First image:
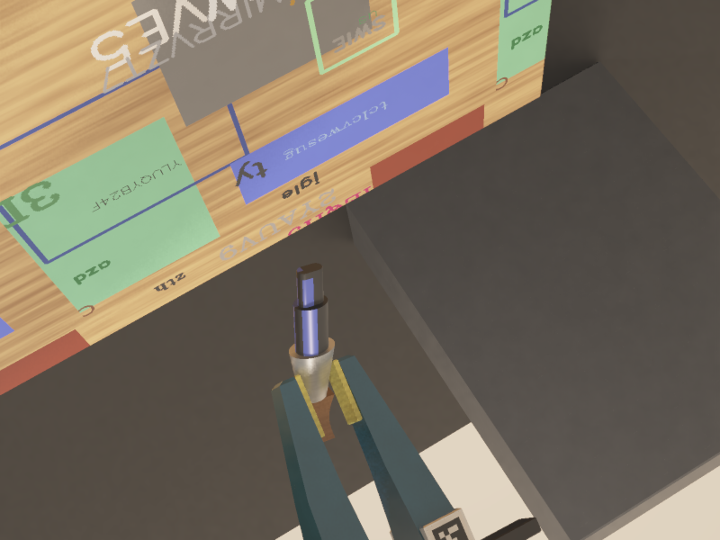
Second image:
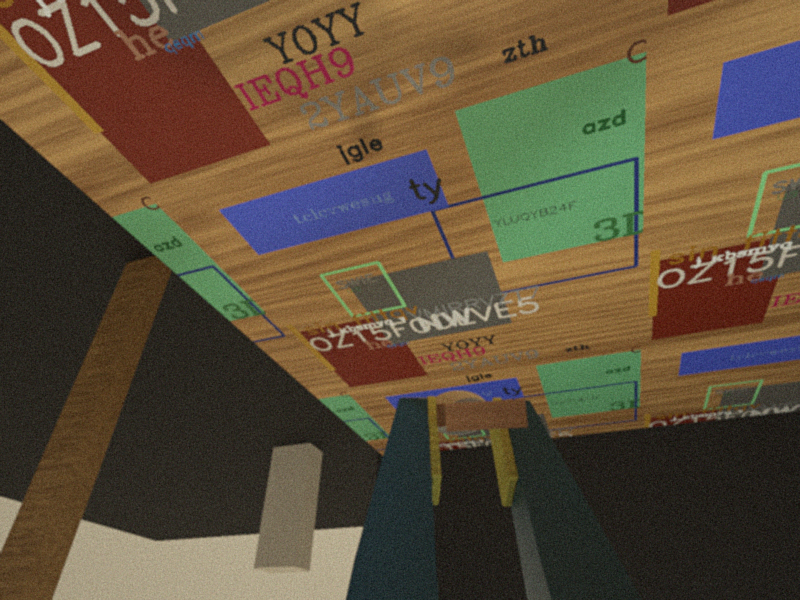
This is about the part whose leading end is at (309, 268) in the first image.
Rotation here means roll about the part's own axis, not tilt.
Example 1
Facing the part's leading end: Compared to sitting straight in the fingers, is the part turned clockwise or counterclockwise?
clockwise
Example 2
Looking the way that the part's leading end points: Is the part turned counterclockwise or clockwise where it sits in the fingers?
counterclockwise
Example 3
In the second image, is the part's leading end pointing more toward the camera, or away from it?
away
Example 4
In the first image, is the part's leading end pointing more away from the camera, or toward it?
toward
